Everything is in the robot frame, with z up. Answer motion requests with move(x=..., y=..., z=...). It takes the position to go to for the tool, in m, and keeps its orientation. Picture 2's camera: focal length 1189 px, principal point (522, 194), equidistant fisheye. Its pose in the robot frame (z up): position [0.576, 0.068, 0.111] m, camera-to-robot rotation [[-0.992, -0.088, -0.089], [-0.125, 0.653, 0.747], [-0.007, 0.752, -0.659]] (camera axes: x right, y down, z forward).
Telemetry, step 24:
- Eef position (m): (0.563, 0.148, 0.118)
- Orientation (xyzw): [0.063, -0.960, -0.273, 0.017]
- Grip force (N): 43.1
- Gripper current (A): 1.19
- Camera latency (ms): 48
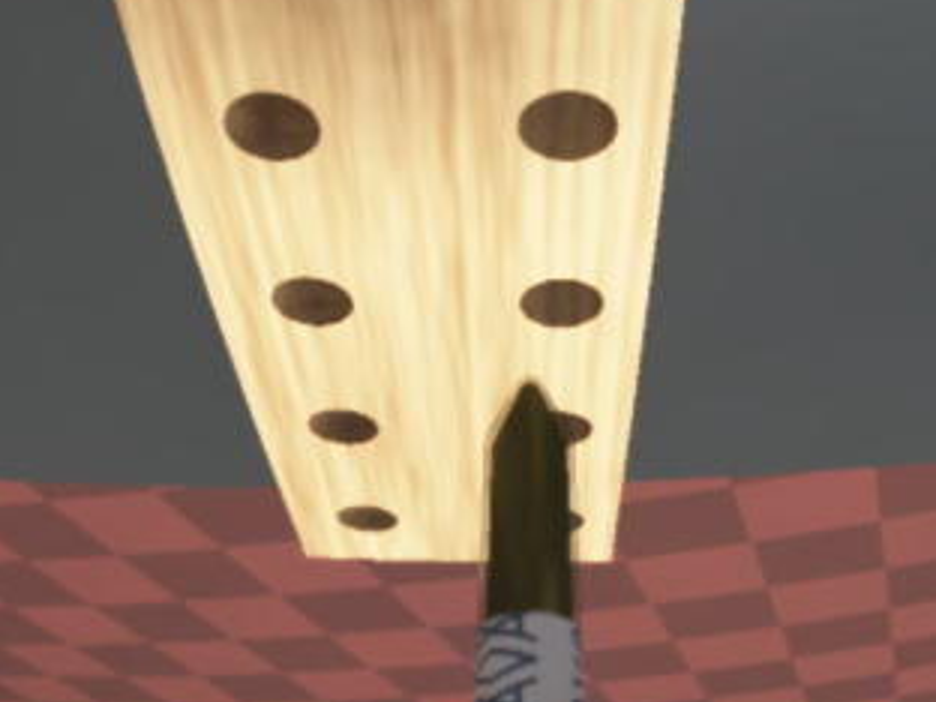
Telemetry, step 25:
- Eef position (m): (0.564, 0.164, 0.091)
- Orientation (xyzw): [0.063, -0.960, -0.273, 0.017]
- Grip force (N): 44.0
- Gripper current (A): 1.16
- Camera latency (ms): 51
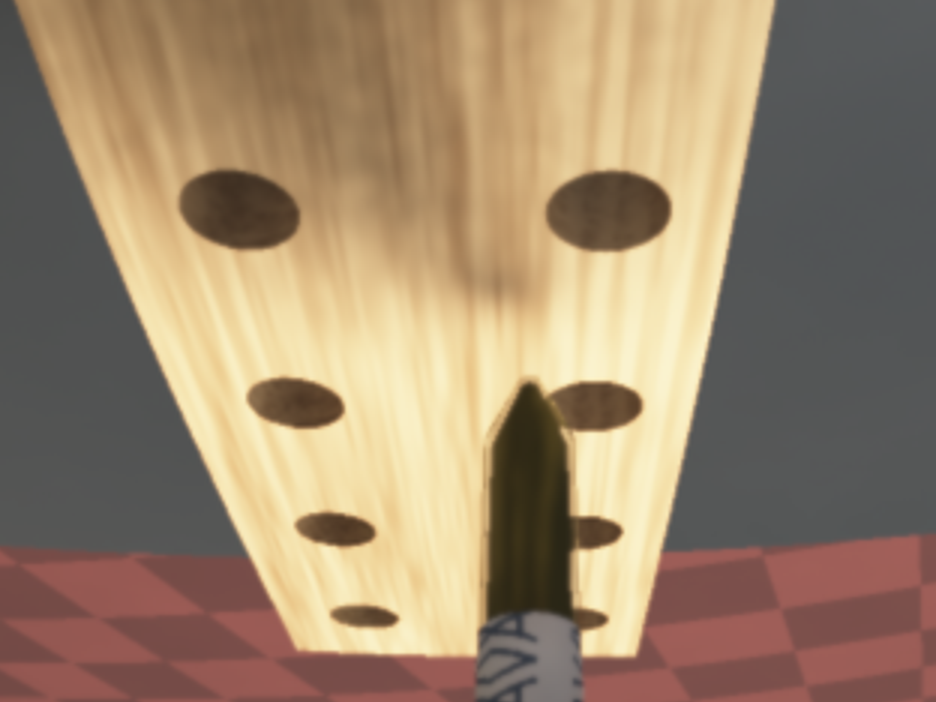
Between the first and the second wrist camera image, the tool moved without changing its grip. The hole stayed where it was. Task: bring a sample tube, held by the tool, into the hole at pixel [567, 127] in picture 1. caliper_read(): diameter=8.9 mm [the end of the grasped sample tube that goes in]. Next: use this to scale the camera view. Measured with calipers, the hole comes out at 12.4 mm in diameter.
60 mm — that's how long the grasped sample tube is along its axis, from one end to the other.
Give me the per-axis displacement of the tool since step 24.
(0.001, 0.016, -0.027)
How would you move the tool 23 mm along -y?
move(x=0.564, y=0.141, z=0.091)
